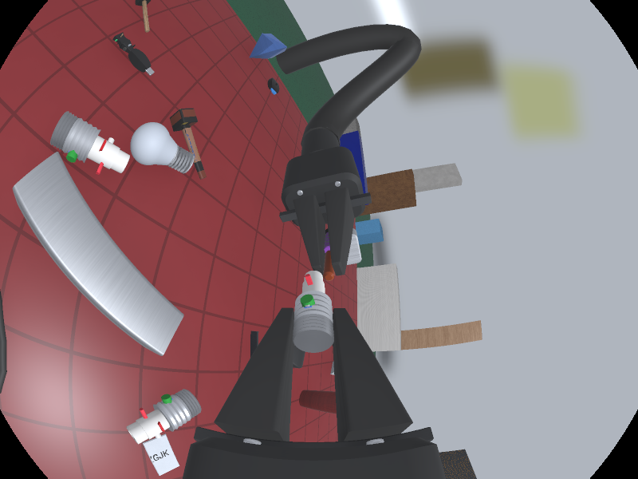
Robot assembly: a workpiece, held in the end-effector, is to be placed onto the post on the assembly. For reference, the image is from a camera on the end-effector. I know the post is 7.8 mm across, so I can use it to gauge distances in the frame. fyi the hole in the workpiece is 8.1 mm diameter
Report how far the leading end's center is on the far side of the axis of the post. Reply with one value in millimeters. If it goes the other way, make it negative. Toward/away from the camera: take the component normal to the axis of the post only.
1.1
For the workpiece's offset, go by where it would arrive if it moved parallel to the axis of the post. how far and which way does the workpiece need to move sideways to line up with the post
10.1 mm right
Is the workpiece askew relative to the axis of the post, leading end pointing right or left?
left
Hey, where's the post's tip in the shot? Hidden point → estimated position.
x=328, y=277
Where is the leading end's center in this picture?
x=313, y=277
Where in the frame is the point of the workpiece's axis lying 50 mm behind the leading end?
x=313, y=334
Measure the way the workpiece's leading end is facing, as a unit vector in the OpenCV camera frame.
[-0.02, -0.44, 0.90]
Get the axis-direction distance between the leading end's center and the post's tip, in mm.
0.7 mm
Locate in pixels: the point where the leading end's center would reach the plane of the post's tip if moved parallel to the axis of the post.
x=313, y=277
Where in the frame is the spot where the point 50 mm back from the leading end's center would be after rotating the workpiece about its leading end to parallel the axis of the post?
x=304, y=334
